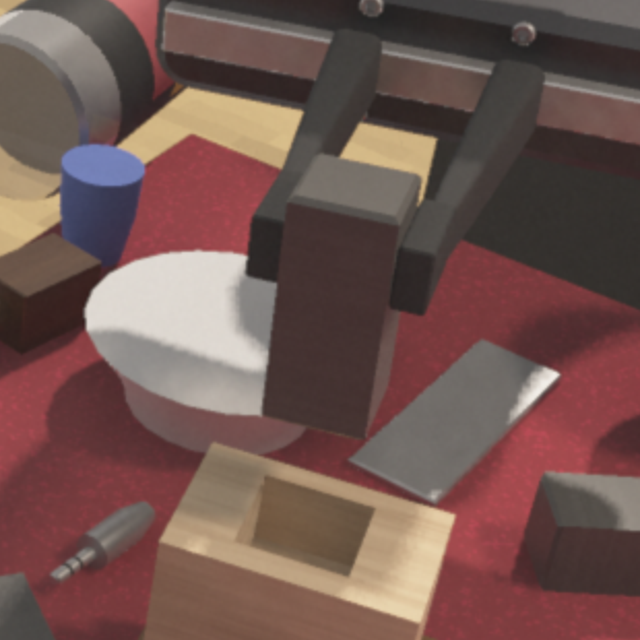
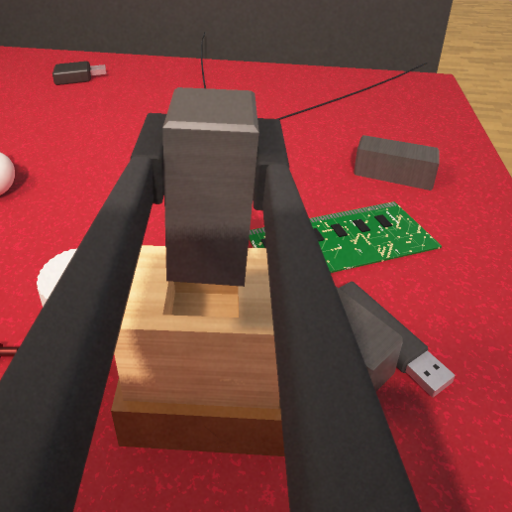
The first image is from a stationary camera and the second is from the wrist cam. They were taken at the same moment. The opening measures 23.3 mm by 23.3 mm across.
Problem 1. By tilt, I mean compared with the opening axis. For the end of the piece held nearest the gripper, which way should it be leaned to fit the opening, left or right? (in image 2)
left
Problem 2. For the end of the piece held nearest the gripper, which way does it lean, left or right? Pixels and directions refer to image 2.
right
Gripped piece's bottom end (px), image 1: (324, 404)
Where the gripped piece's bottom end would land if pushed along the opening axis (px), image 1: (305, 492)
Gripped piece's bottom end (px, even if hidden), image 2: (207, 257)
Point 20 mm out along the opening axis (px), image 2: (200, 239)
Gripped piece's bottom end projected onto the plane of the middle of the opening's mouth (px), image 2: (209, 311)
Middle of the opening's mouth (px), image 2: (202, 286)
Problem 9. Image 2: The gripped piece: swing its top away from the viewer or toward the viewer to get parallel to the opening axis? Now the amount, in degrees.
1.2 degrees away
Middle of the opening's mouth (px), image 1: (306, 524)
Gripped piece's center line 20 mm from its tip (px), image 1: (337, 317)
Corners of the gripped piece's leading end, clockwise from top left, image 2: (178, 233), (239, 237), (239, 285), (171, 281)
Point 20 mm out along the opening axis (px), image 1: (323, 444)
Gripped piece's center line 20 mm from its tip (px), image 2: (209, 202)
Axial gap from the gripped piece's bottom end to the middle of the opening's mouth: 22 mm
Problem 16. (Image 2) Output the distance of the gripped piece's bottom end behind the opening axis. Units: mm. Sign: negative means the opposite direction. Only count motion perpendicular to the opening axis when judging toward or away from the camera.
-10
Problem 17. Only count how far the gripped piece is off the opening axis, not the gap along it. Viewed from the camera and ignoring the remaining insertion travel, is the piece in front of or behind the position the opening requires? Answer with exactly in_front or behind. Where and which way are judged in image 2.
in_front
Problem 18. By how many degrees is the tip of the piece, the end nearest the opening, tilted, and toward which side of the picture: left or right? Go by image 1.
3.2° to the right
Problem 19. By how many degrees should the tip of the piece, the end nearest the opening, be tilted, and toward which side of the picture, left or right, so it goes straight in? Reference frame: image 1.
3.2° to the left
